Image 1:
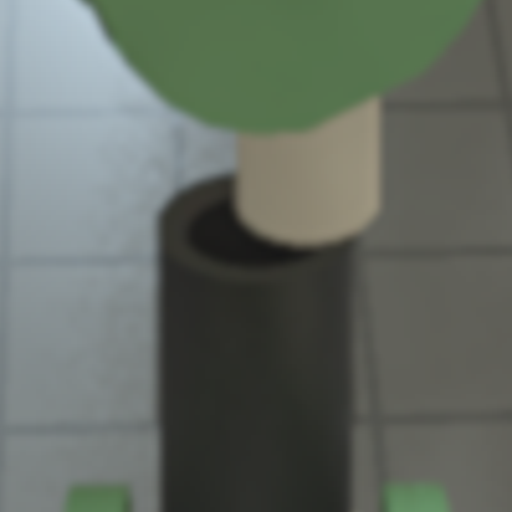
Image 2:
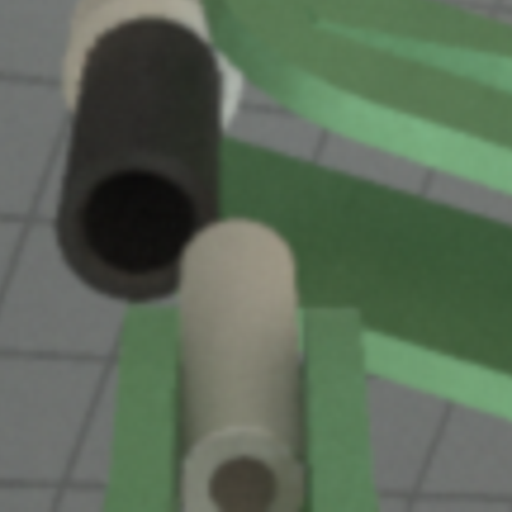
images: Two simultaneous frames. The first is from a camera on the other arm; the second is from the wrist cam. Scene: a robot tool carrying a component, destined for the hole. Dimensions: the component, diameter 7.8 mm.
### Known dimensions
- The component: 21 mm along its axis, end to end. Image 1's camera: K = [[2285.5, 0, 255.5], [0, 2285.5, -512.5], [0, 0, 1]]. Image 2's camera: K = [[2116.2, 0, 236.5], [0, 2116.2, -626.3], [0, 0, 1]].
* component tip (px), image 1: (308, 200)
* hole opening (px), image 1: (255, 223)
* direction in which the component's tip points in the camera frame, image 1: [0.03, 0.96, 0.28]
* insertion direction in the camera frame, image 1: [0.00, 0.97, 0.24]
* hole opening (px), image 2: (137, 226)
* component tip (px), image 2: (237, 271)
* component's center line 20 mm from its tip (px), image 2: (242, 470)
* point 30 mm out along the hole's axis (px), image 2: (109, 506)
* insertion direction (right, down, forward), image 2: [0.01, -0.14, 0.99]
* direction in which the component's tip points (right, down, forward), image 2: [-0.02, -0.18, 0.98]
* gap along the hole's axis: 5.5 mm
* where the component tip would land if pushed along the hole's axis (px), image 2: (238, 228)
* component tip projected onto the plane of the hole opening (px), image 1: (307, 289)
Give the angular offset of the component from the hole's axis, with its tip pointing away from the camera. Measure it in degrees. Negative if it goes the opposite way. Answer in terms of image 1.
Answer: 2
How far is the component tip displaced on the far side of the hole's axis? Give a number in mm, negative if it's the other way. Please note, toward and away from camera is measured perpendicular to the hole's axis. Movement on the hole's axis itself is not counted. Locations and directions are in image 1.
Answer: -6.6
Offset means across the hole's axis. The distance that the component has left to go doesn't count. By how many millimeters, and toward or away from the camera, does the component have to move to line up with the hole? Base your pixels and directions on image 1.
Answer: 6.6 mm away from the camera.
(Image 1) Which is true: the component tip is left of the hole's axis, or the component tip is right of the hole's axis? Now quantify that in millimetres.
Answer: right, 3.0 mm
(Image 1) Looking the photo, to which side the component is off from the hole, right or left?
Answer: Right
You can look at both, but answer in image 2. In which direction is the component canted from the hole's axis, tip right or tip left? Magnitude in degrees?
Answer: left, 1 degree
